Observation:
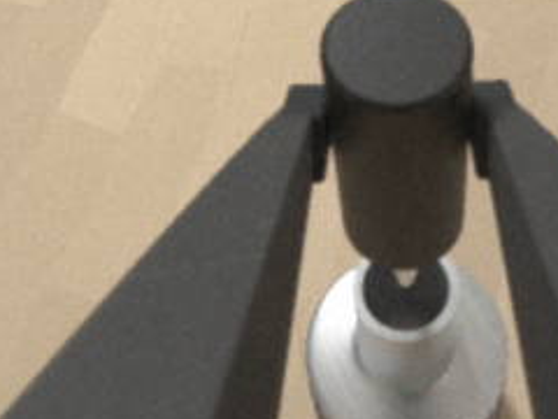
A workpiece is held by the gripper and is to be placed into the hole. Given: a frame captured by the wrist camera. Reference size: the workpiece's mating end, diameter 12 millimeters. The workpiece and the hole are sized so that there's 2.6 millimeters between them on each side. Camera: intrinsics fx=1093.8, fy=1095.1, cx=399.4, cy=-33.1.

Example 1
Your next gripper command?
It's lined up and straight, so push it straight in.
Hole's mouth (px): (405, 287)
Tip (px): (406, 280)
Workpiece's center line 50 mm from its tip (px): (400, 149)
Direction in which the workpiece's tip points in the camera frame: [0.02, 0.63, 0.78]
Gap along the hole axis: 6.1 mm
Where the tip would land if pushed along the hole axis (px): (406, 293)
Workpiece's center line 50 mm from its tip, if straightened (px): (403, 149)
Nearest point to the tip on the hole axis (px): (405, 274)
